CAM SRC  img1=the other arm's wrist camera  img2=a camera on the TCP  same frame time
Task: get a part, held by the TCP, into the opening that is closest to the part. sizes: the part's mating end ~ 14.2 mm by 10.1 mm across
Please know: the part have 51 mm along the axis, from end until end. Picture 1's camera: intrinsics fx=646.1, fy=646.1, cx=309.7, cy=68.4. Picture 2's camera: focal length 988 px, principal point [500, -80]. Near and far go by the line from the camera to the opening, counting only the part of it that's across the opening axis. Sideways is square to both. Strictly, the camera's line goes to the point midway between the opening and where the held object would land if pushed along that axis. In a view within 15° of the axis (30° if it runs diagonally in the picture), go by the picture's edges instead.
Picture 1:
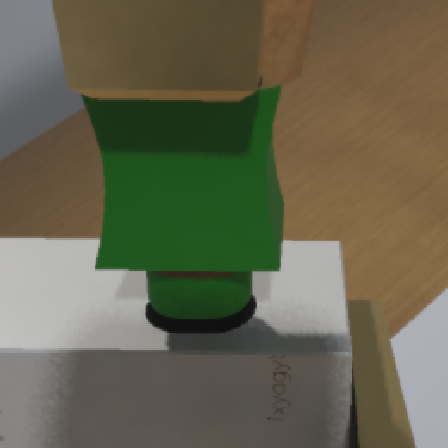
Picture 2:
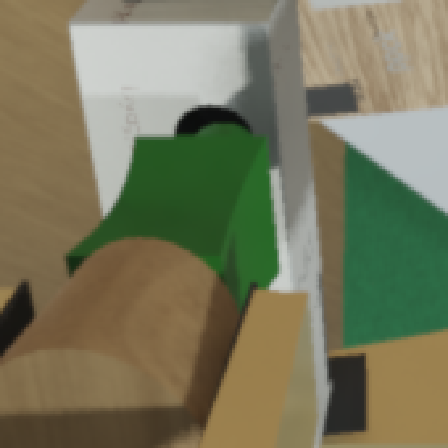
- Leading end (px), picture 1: [200, 296]
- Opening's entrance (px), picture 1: [201, 306]
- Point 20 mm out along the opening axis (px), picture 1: [196, 178]
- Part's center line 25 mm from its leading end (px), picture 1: [194, 126]
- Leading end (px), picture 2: [228, 163]
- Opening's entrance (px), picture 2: [215, 150]
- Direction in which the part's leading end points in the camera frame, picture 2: [0.00, -0.37, 0.93]
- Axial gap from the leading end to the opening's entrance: 3.7 mm
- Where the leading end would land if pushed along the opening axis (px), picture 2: [234, 148]
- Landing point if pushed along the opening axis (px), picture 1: [201, 319]
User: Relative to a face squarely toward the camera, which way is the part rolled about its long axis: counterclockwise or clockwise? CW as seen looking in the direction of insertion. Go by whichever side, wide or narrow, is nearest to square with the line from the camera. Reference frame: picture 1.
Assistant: Clockwise
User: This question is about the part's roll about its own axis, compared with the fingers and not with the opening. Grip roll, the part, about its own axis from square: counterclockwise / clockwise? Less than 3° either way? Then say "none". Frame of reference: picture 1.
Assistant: none
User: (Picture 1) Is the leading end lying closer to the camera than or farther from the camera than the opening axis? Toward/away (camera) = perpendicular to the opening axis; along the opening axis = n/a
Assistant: Closer
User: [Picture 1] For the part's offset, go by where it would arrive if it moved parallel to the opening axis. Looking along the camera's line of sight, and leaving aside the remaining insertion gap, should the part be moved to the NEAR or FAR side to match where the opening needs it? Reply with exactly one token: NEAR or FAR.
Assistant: FAR
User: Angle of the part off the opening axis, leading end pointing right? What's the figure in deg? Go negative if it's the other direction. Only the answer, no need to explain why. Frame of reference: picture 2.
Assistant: 0
